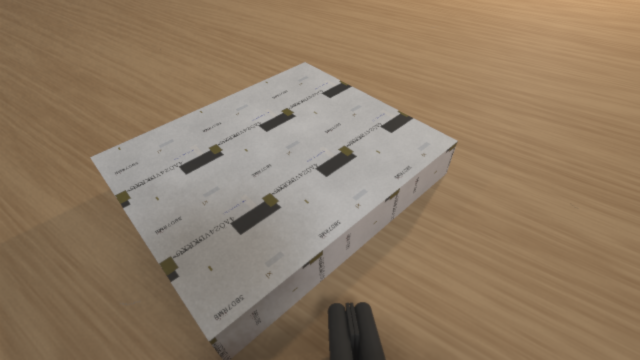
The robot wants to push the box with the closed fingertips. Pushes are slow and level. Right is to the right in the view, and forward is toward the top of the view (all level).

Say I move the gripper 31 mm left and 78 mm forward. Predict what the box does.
It slides along with almost no turn.

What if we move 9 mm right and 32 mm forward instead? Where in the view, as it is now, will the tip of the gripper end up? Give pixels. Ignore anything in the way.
[365, 252]
